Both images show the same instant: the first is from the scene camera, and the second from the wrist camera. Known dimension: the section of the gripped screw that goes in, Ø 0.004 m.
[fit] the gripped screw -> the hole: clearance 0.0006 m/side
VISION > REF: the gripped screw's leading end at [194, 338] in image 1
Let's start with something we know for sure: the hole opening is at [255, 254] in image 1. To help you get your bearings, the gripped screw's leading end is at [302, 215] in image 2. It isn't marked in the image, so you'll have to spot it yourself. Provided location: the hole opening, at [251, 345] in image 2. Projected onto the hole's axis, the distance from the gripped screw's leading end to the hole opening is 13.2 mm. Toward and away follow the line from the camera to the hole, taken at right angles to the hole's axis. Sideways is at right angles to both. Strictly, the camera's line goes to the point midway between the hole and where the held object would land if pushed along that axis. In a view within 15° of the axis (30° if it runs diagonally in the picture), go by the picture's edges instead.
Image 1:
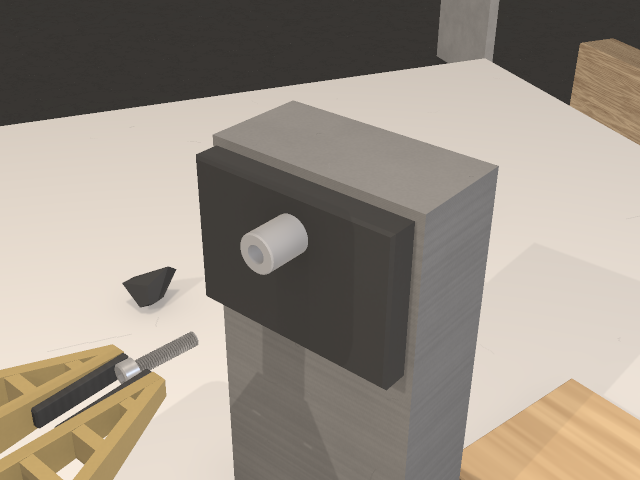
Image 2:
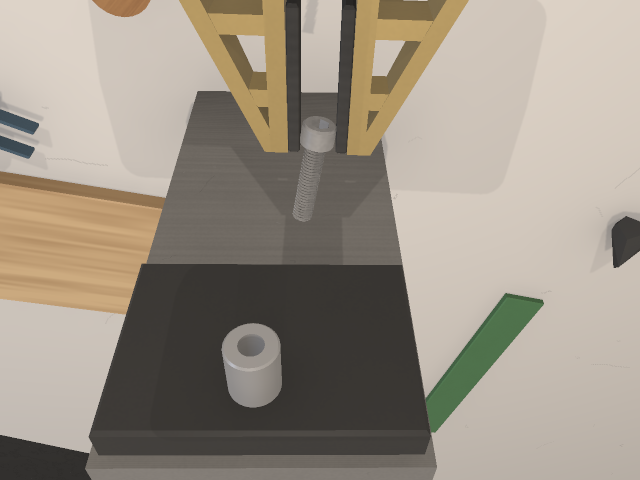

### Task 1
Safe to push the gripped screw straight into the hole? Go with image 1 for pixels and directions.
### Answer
Not yet. Swing the gripped screw's back end 4° toward the bottom of the picture and 8° nearer to the camera, pivoting on its leading end. Shift the gripped screw 10 mm toward the top of the picture and 22 mm nearer to the camera. Then guide it straight in.
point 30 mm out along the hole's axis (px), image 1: [160, 310]
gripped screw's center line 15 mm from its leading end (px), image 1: [142, 365]
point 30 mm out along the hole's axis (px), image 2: [238, 226]
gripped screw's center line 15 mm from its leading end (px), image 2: [314, 152]
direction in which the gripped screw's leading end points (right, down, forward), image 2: [-0.17, 0.74, 0.65]
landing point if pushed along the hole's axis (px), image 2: [302, 261]
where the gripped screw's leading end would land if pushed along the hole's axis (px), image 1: [232, 314]
